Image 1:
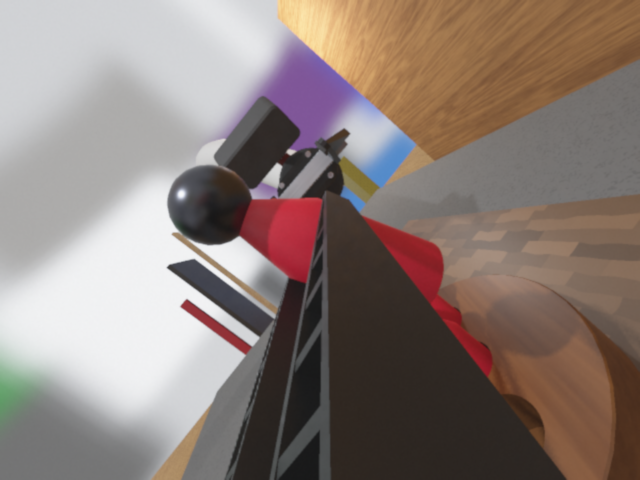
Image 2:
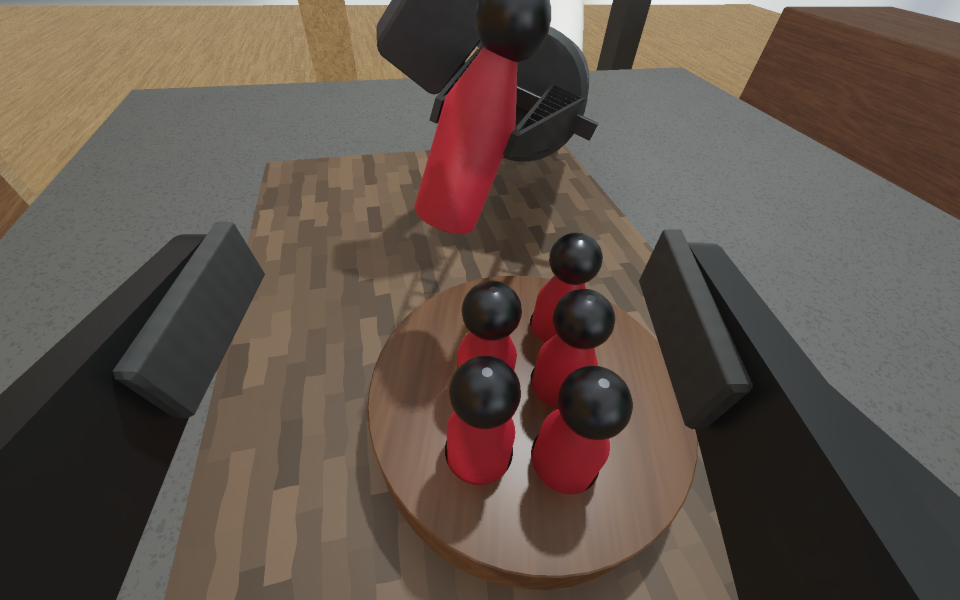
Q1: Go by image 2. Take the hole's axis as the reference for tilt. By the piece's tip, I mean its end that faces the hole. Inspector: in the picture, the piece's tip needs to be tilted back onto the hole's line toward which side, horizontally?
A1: Right
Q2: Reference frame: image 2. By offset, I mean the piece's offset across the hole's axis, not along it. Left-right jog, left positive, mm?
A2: -22.4 mm
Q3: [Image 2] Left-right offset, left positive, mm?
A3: 22.4 mm
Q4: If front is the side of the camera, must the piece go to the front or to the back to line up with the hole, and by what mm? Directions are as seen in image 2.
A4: To the back, 1.9 mm.
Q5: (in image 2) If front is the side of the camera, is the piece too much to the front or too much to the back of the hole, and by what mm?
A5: Too much to the front, 1.9 mm.
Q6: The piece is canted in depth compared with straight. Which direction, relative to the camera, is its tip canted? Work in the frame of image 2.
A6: Toward the camera
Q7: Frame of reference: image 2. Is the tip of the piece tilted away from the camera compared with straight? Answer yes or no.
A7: no
